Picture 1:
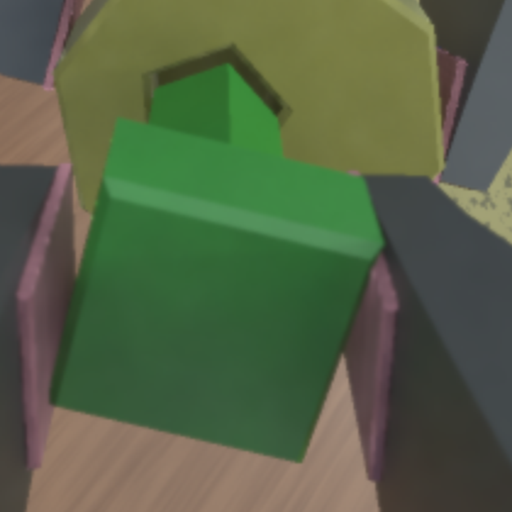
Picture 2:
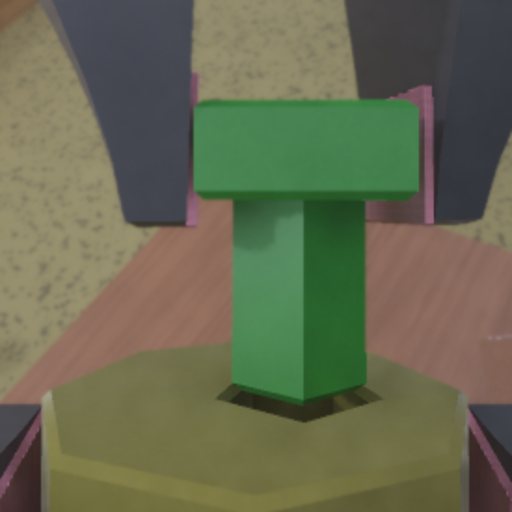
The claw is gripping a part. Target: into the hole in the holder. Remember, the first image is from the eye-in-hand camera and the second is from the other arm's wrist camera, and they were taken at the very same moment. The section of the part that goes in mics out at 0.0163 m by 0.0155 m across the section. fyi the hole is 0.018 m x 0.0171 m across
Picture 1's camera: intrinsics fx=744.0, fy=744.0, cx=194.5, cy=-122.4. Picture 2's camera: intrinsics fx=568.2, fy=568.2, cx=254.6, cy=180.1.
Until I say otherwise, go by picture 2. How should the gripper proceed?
It's lined up and straight, so push it straight in.
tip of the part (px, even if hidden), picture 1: [211, 117]
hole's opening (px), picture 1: [211, 114]
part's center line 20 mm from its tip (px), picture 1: [209, 222]
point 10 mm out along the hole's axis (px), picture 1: [211, 161]
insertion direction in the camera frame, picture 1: [0.03, -0.23, 0.97]
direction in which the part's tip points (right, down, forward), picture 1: [0.03, -0.23, 0.97]
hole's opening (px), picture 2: [297, 389]
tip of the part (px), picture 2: [297, 384]
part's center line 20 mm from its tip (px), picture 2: [297, 225]
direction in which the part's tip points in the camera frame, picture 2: [0.00, 1.00, -0.04]
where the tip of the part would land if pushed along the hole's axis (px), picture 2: [297, 389]
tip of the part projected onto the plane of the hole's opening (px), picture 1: [211, 114]
